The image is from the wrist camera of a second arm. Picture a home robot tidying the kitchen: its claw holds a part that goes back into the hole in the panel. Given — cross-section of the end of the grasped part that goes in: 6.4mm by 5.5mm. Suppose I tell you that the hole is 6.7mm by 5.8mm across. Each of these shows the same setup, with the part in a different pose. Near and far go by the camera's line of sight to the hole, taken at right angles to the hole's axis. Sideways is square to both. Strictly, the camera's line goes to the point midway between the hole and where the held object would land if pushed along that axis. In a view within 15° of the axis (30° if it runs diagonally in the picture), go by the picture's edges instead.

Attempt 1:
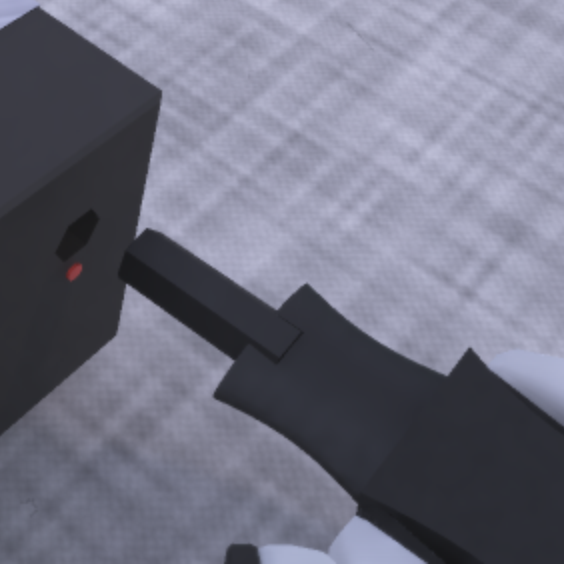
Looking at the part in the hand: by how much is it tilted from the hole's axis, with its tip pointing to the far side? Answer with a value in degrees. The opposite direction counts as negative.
3
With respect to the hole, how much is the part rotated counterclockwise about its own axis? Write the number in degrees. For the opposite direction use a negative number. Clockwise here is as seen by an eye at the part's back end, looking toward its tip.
13
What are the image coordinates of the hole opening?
(77, 235)
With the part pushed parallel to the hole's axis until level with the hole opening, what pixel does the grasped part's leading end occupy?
(83, 210)

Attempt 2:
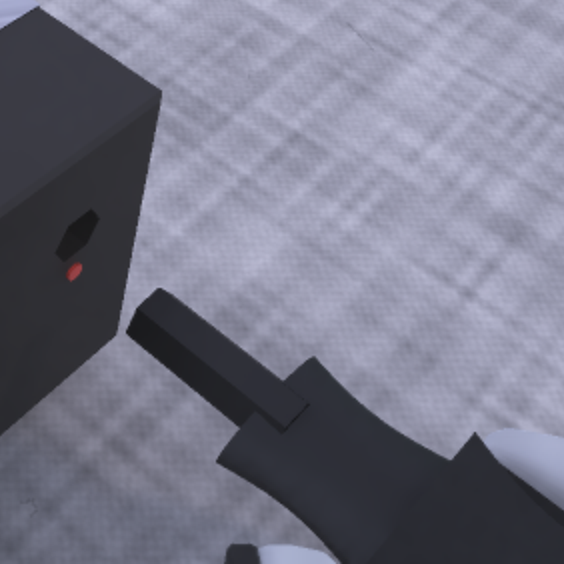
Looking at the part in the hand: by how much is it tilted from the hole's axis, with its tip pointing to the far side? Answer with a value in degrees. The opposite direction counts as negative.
2
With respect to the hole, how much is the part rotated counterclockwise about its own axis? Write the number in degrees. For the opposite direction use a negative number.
8
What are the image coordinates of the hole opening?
(77, 235)
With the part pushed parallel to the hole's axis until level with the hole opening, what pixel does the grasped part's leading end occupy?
(68, 248)

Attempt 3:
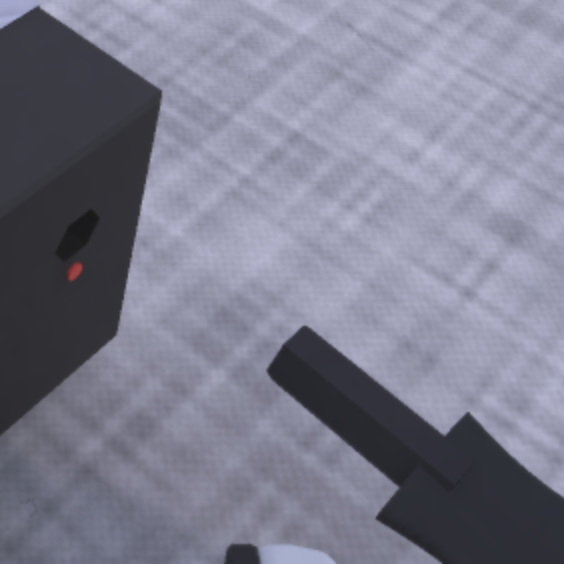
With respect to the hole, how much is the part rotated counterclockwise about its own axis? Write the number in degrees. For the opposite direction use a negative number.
0
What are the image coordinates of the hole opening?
(77, 235)
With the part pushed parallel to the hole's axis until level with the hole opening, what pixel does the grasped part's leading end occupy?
(92, 202)

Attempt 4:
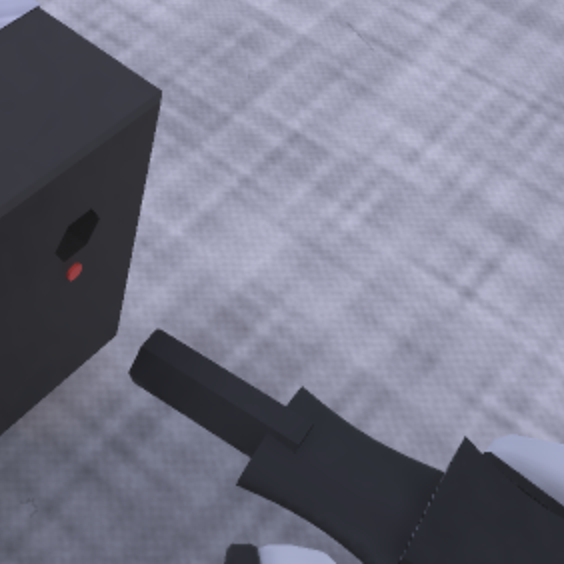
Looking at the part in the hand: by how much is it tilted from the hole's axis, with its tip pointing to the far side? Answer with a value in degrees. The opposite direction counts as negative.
-4
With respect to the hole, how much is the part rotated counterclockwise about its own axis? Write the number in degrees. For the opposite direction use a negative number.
-7
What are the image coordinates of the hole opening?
(77, 235)
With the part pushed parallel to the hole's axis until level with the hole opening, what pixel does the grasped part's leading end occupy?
(66, 290)

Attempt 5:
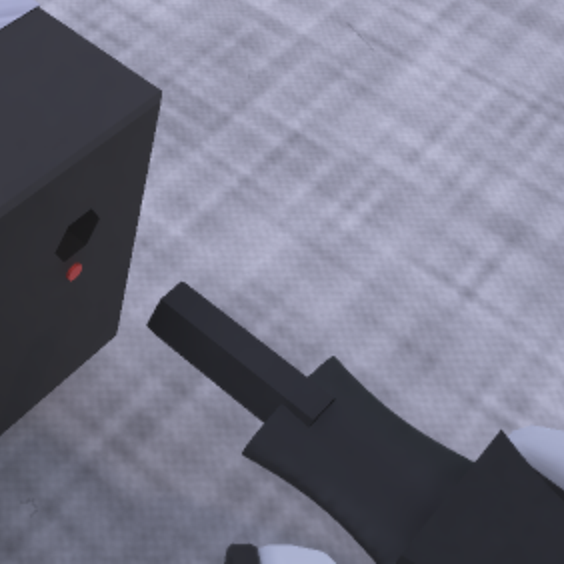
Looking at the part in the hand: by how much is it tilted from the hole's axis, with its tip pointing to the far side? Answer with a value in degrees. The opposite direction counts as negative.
0
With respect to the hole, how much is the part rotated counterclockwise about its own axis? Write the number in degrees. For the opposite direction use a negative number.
0
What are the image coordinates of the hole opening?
(77, 235)
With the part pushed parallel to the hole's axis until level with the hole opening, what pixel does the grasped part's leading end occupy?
(77, 235)

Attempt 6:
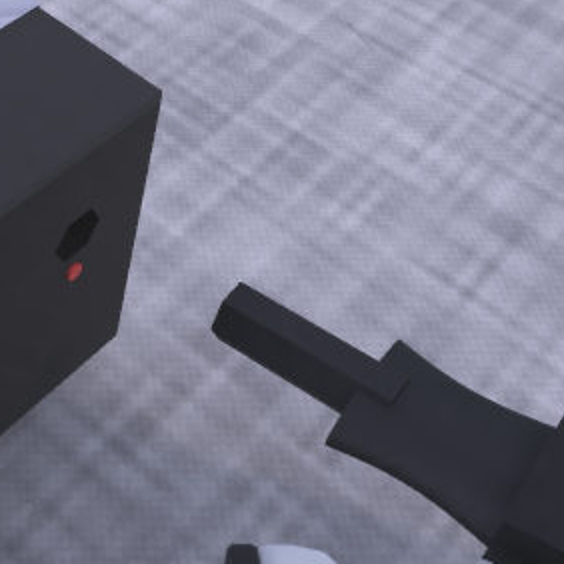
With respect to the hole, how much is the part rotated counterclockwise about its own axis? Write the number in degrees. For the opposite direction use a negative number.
0
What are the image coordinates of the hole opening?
(77, 235)
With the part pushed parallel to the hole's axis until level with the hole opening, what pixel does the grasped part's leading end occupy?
(105, 215)
